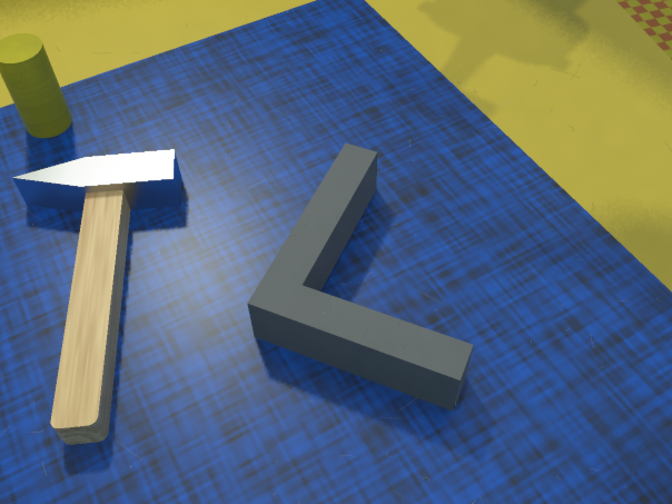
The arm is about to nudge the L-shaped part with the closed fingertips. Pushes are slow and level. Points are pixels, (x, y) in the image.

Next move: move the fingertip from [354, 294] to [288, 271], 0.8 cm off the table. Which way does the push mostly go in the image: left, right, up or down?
left

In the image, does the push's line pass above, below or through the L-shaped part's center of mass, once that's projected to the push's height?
Through it

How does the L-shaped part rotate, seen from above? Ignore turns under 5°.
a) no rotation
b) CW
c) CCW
a
